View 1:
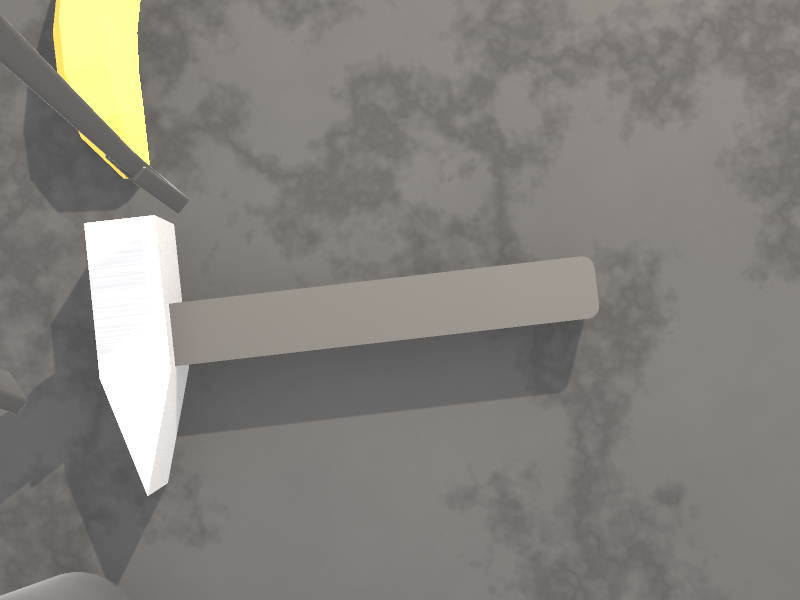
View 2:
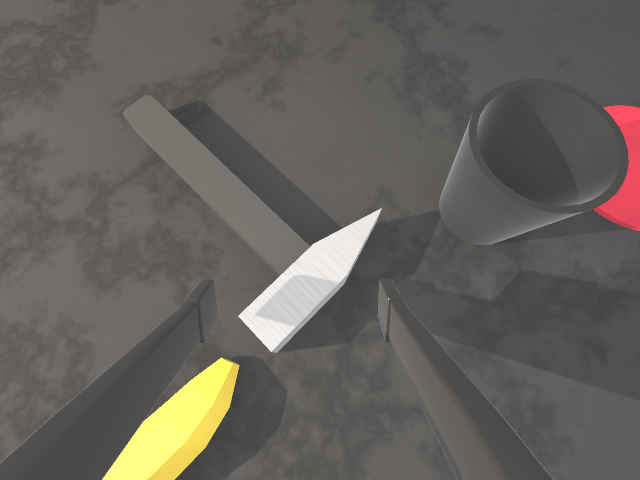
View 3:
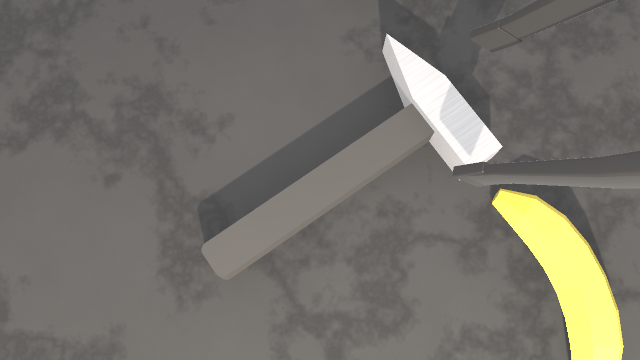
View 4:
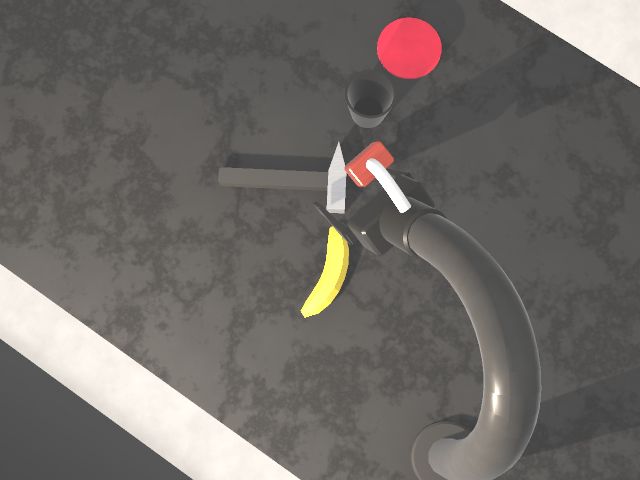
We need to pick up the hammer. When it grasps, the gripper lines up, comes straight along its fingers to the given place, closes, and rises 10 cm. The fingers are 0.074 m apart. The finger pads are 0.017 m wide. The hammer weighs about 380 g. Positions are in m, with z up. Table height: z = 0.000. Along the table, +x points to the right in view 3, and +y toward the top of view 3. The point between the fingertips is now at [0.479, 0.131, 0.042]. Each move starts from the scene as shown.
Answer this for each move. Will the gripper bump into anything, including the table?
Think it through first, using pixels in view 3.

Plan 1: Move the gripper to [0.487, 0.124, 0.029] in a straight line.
Path of the gripper's tip: [473, 107] to [483, 127]
Height above the table: 0.042 m to 0.029 m
Nothing is in the way.
Answer: No.

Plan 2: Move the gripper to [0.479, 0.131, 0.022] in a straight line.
Path of the gripper's tip: [473, 107] to [465, 119]
Height above the table: 0.042 m to 0.022 m
Nothing is in the way.
Answer: No.
